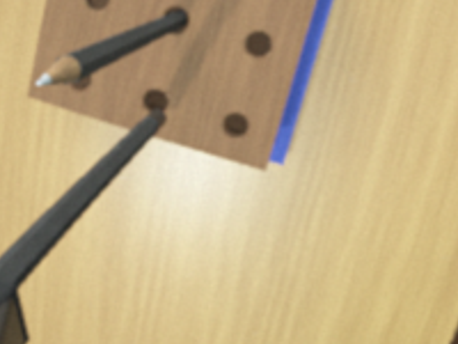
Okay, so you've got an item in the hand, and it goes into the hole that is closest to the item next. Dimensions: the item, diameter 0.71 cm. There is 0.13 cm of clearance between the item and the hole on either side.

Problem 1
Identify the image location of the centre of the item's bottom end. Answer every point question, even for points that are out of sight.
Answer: (158, 117)
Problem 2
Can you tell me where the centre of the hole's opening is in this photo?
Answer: (155, 102)
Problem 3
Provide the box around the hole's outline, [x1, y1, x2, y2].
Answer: [143, 89, 167, 114]
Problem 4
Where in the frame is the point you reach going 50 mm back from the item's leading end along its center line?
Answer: (115, 160)
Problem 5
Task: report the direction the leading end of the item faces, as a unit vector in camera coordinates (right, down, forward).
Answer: [0.00, -0.22, 0.97]
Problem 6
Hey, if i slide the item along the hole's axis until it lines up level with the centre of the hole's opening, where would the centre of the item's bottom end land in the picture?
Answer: (164, 110)
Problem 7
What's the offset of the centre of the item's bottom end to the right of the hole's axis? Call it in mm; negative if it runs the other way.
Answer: 3.5
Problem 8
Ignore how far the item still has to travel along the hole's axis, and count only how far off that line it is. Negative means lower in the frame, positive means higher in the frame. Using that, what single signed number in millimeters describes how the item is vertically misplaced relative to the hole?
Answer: -3.4 mm
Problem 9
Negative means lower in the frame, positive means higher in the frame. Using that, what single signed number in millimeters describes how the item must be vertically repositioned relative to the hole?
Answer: +3.4 mm
